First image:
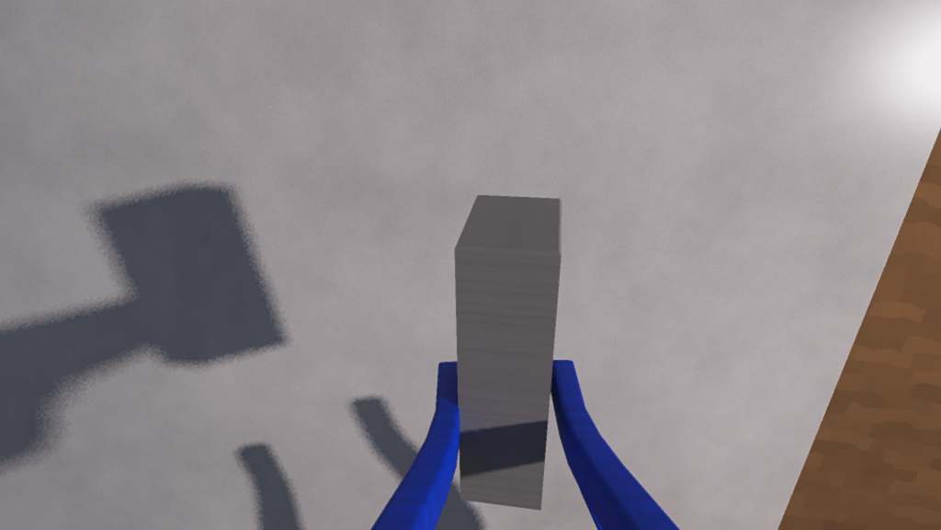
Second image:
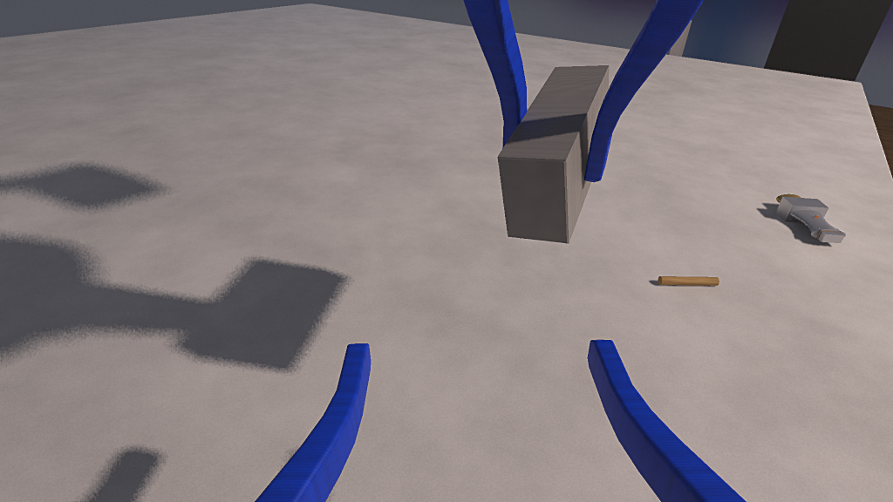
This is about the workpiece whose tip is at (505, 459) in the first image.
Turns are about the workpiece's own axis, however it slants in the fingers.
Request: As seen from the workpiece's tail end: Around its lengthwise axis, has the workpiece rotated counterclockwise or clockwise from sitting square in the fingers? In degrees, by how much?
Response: clockwise, 9°
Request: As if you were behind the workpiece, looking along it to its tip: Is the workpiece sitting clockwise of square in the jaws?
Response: yes
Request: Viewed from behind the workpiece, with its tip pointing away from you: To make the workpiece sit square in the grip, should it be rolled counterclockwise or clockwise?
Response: counterclockwise
